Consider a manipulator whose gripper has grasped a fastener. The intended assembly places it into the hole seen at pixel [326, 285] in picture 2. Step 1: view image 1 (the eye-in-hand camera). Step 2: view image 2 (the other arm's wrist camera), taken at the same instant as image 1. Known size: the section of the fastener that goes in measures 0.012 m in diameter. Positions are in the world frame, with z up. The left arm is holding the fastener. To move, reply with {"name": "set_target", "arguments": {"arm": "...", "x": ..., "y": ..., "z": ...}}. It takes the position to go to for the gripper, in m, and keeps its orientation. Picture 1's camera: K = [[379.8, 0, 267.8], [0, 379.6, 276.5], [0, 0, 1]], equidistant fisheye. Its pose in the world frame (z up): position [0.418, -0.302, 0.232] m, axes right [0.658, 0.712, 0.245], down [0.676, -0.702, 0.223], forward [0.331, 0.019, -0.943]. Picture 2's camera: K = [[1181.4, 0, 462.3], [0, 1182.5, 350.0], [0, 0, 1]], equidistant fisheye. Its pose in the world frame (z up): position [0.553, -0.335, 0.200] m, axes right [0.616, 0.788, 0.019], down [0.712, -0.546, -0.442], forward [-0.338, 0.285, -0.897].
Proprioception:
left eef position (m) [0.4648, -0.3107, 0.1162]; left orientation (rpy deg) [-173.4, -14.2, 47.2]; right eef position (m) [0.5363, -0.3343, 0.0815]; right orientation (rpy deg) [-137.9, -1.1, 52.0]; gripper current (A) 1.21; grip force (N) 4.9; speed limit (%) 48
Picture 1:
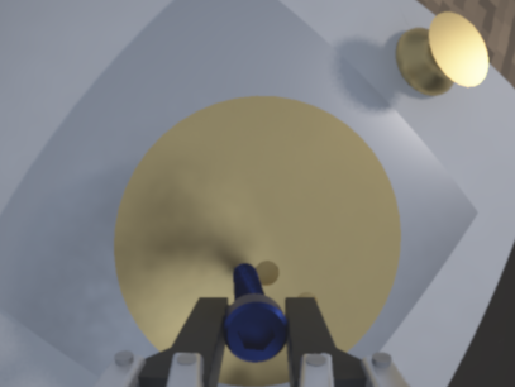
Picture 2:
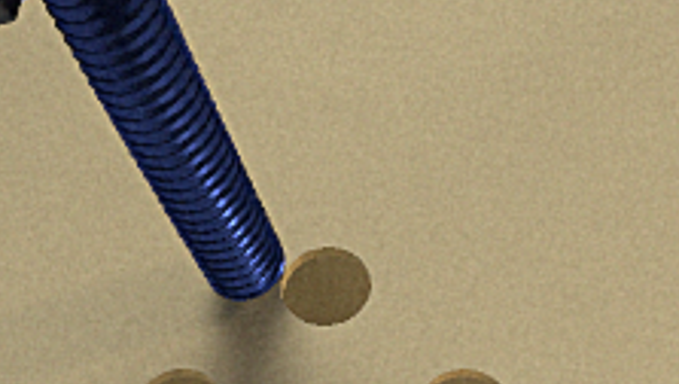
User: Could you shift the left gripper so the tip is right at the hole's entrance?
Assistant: {"name": "set_target", "arguments": {"arm": "left", "x": 0.4728, "y": -0.3029, "z": 0.1137}}
